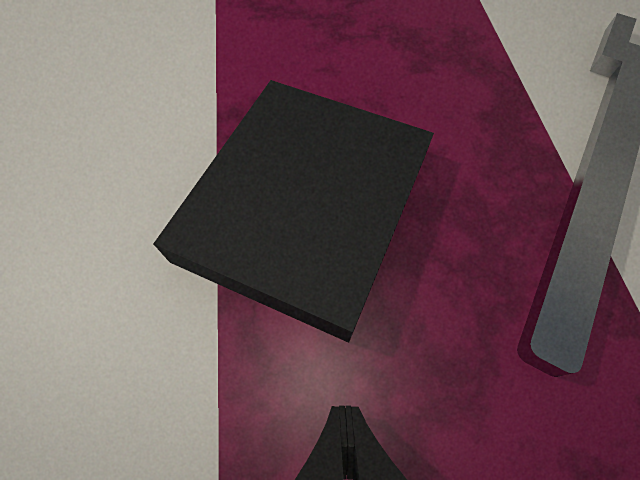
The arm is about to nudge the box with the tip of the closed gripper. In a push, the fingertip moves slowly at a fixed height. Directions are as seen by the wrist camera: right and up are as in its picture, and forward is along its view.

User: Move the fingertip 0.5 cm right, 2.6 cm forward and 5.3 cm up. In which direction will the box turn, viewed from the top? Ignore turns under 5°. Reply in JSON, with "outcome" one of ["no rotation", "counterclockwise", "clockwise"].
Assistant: {"outcome": "counterclockwise"}
